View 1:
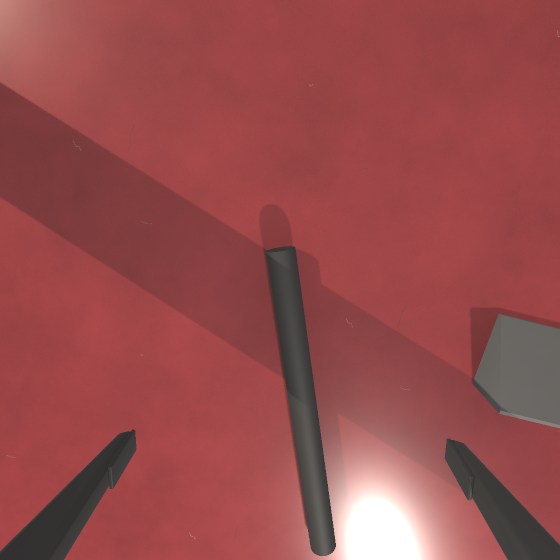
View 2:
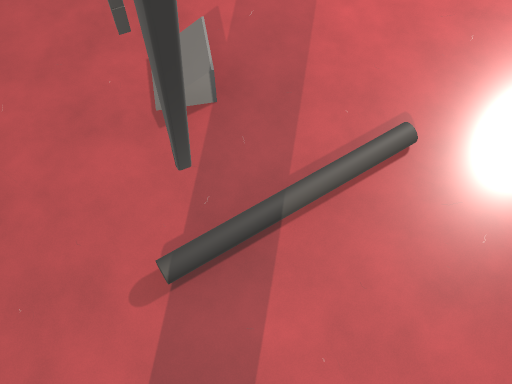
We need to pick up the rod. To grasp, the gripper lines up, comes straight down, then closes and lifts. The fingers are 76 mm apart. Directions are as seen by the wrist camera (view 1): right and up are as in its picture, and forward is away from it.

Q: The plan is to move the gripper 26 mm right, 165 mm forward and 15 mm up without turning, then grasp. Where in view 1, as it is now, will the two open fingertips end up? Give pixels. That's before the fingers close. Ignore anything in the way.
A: (264, 317) and (384, 320)

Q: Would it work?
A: Yes

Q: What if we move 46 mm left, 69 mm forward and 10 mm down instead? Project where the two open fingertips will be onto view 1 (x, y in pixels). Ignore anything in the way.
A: (80, 399) and (264, 404)

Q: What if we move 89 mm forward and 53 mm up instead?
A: (202, 251) and (368, 254)

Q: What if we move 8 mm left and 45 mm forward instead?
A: (157, 391) and (372, 396)

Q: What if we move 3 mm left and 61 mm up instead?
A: (125, 194) and (434, 198)

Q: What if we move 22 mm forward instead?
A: (161, 411) and (416, 418)

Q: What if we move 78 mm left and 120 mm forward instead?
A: (67, 354) and (208, 357)

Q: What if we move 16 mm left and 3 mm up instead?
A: (70, 428) and (377, 437)
